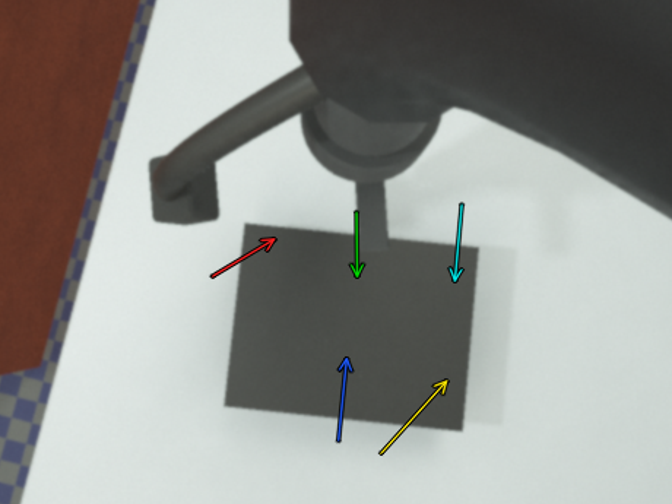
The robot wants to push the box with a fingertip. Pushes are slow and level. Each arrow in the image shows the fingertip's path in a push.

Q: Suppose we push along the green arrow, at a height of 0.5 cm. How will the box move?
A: It slides along with almost no turn.
